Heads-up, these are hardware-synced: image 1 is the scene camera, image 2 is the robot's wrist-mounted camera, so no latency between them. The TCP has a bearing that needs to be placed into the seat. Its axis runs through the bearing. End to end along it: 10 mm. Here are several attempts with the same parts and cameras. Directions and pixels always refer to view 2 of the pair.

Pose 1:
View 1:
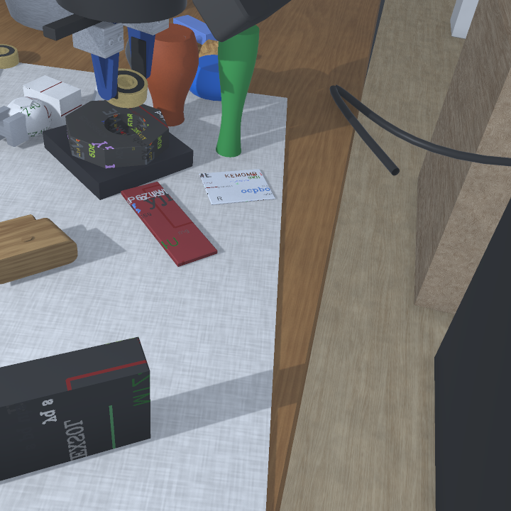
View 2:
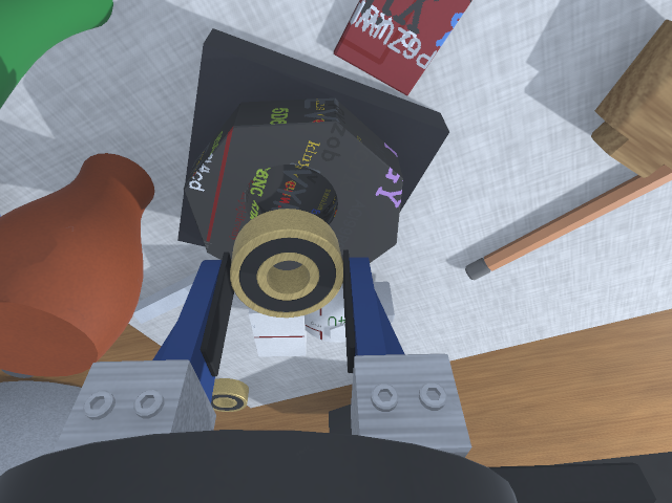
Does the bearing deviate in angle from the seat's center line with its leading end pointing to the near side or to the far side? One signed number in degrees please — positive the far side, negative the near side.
10
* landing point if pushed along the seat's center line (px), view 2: [291, 204]
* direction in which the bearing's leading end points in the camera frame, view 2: [-0.13, -0.58, 0.81]

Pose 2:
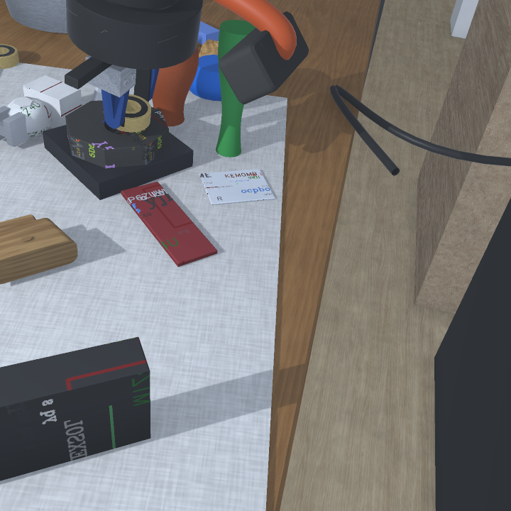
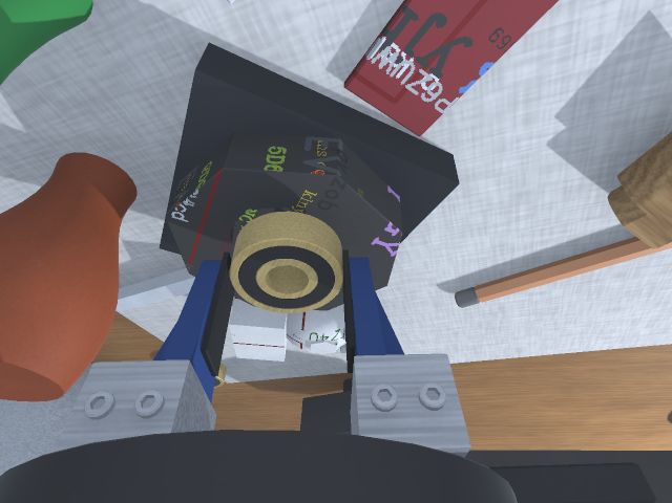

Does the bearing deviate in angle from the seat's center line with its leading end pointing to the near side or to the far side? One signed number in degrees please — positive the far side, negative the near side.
8
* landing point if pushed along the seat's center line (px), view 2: [292, 232]
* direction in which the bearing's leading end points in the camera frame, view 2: [-0.03, -0.70, 0.71]

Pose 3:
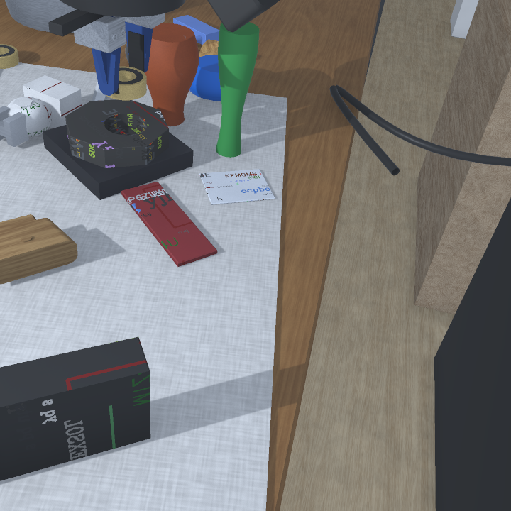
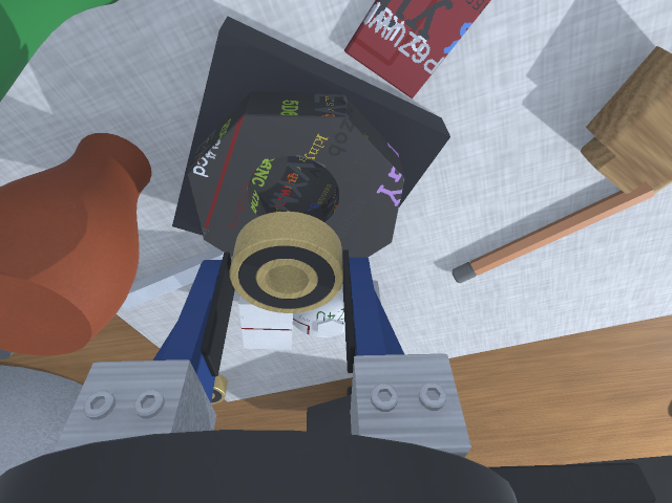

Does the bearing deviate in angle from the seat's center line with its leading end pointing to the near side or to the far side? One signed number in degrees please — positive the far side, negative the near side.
0
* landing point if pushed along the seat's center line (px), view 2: [293, 196]
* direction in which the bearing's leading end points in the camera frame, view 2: [-0.03, -0.70, 0.71]
